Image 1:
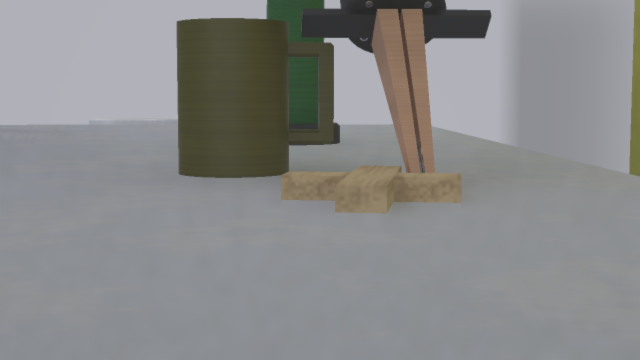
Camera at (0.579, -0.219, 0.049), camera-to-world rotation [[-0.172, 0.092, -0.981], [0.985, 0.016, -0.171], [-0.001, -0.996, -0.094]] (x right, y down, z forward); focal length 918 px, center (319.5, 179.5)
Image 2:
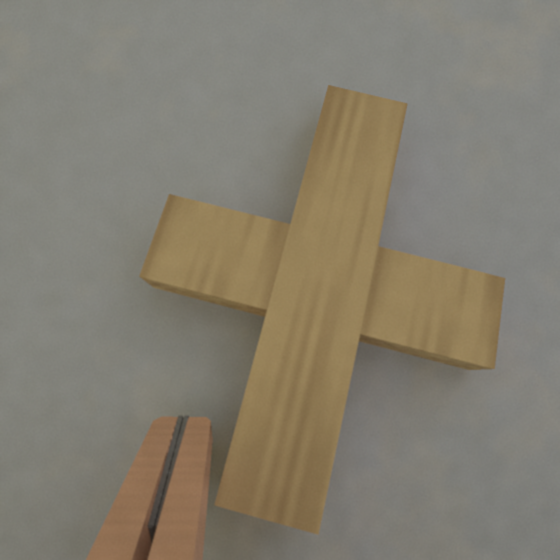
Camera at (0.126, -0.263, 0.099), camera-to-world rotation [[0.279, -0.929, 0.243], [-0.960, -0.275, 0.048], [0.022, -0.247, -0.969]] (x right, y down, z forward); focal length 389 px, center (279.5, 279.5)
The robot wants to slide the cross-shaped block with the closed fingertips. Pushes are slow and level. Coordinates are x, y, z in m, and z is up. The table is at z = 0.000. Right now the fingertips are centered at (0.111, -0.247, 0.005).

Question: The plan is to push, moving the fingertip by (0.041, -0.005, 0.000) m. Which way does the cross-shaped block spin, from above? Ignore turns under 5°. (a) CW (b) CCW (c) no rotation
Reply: a

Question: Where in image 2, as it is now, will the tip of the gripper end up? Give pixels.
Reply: (257, 263)

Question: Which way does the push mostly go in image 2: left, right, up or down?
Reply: up
